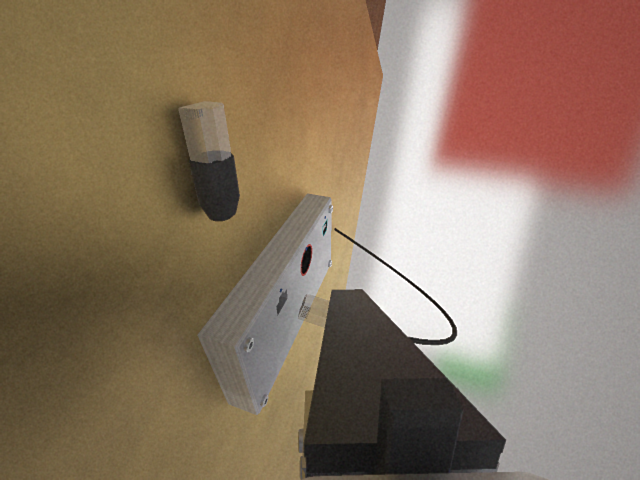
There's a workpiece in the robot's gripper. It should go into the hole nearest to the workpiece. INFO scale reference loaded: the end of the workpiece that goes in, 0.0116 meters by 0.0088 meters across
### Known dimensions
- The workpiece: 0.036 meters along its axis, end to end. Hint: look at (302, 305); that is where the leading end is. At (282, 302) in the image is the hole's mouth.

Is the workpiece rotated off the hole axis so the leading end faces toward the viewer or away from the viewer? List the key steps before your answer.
If it were straight, the workpiece would be seen about 74° from end-on
It's seen about 83° from end-on
Its tail end leans 83 - 74 = 9° away from the viewer, so its leading end points toward the viewer
Answer: Toward
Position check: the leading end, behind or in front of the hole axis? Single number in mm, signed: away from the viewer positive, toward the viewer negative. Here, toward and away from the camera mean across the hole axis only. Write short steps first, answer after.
Leading end at (302, 305), hole at (282, 302)
Gap along the axis ≈ 9.8 mm
Pushed straight in, it lands at (284, 300)
Its miss has a component of 1.4 px away from the viewer
Scale that way ≈ 0.68 px/mm
Offset = 1.4 / 0.68 = 2.1 mm
Answer: +2.1
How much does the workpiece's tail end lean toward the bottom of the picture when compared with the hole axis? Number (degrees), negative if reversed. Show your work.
Leading end at (302, 305)
10 mm back along its center line: (321, 312)
If it were straight, that would be at (321, 310)
The difference has a component of 1.3 px toward the bottom of the picture
At about 2.12 px/mm, that's 1.3 / 2.12 = 0.6 mm
Its tail end leans asin(0.6 / 10) = 3° that way, so its leading end points toward the top of the picture
Answer: +3
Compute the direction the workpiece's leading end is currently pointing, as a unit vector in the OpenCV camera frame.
[-0.95, -0.29, 0.12]
